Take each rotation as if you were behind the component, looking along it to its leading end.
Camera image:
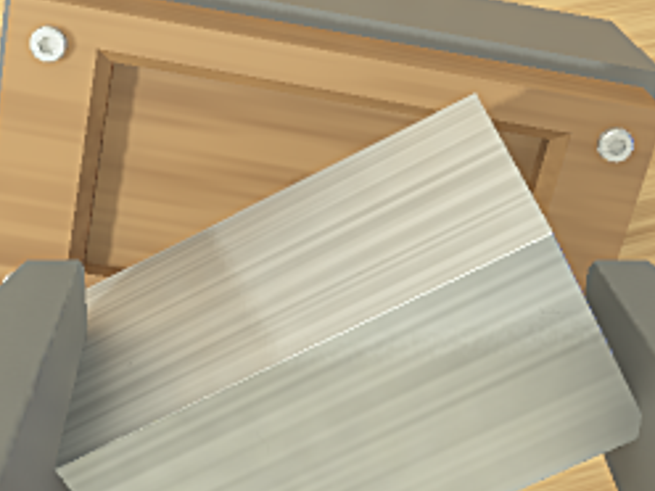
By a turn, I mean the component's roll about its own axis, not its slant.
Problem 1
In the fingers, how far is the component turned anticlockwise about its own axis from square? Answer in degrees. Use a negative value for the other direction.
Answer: 28

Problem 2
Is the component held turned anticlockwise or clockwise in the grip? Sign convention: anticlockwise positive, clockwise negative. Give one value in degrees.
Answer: 28
